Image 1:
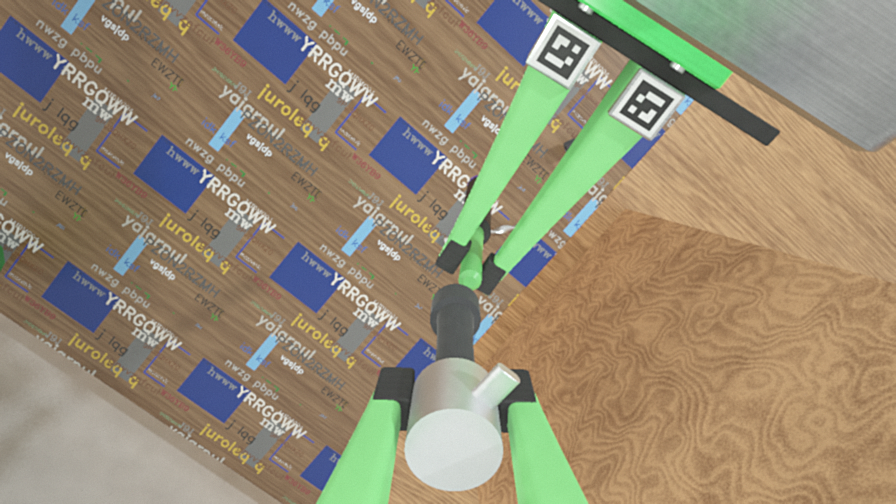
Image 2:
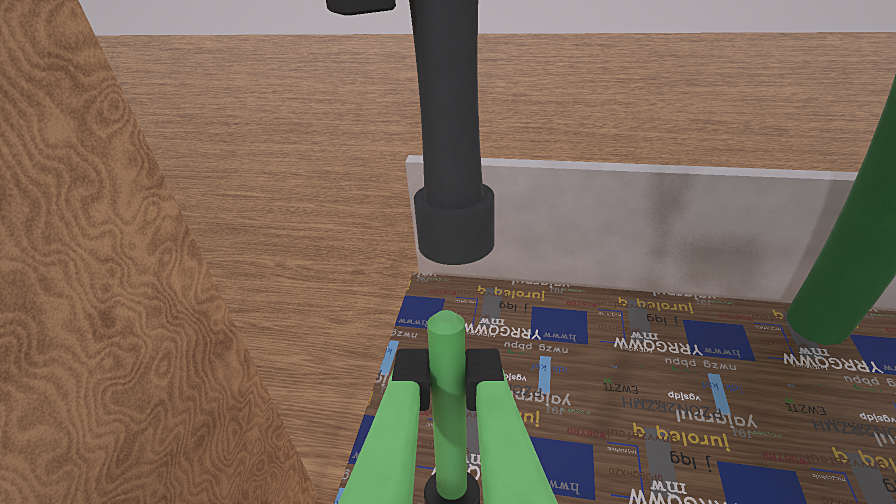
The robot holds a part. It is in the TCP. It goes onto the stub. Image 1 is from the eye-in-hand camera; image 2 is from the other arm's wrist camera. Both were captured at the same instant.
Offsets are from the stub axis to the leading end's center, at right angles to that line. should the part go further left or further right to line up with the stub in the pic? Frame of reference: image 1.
further right

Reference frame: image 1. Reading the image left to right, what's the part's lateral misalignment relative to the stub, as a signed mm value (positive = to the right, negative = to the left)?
-4.2 mm

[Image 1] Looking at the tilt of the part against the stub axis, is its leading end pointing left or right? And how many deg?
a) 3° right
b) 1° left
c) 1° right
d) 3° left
d

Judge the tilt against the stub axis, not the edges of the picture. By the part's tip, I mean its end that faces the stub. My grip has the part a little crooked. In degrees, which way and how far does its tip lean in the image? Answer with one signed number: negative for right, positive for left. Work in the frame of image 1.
3°

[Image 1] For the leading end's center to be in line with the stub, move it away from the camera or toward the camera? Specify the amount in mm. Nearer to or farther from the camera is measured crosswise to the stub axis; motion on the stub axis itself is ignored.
Toward, 2.3 mm

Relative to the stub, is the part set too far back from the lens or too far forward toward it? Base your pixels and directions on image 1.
Too far back from the lens, 2.3 mm.

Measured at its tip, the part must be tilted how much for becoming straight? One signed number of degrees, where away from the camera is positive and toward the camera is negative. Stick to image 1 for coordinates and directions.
-4°

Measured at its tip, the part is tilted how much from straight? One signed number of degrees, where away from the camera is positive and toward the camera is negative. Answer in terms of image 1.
+4°
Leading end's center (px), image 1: (455, 305)
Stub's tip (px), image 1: (469, 282)
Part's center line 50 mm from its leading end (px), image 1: (454, 381)
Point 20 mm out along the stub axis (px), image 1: (467, 305)
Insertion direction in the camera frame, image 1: [0.08, -0.35, 0.93]
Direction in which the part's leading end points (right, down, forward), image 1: [0.02, -0.30, 0.95]
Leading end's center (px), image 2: (456, 244)
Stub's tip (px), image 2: (445, 316)
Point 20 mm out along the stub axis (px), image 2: (443, 240)
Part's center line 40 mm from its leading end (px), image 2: (446, 59)
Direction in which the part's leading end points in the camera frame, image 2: [0.05, 0.84, 0.54]
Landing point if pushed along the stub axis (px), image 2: (457, 307)
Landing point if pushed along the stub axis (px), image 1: (458, 286)

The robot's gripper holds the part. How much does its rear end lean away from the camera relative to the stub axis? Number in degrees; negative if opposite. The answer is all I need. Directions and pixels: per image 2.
-5

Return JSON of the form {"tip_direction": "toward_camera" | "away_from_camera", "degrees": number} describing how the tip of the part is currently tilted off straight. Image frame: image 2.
{"tip_direction": "away_from_camera", "degrees": 5}

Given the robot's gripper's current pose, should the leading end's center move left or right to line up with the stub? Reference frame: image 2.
Left

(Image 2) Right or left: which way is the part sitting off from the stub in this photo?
right
